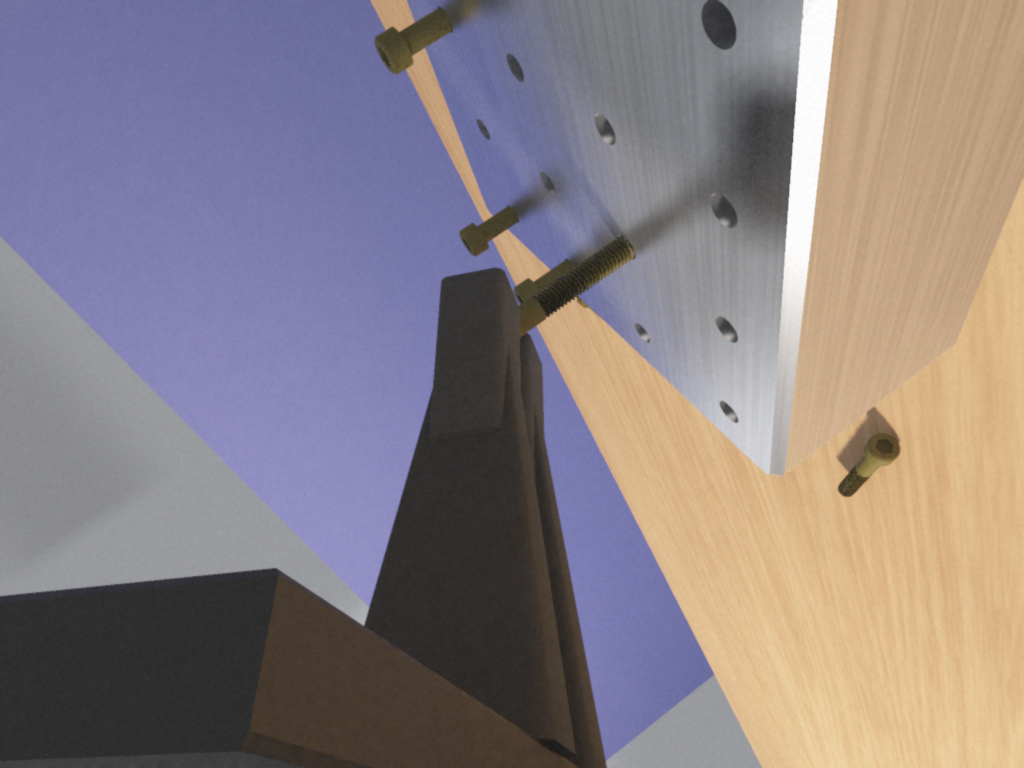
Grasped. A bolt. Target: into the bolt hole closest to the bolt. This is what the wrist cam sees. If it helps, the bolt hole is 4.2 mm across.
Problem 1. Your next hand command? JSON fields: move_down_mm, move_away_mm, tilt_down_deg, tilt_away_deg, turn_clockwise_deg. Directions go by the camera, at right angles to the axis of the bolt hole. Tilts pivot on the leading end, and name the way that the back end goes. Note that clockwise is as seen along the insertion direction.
{"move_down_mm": 0.0, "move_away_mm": 0.1, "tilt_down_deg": 0, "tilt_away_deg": 0, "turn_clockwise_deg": 0}
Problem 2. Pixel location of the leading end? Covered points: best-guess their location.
(625, 247)
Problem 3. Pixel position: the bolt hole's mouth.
(626, 247)
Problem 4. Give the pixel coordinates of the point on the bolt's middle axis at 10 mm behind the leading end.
(571, 285)
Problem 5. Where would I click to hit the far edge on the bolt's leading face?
(621, 250)
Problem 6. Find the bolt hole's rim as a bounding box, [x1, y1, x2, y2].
[617, 234, 635, 259]
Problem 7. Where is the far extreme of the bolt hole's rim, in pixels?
(622, 250)
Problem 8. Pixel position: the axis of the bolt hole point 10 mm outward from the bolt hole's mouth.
(572, 284)
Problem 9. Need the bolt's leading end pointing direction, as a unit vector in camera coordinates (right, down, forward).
[0.81, -0.57, 0.13]
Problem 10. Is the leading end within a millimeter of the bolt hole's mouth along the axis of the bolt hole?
yes
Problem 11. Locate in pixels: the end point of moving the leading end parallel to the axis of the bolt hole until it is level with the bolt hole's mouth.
(626, 247)
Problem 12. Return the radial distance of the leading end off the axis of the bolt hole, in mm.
0.1
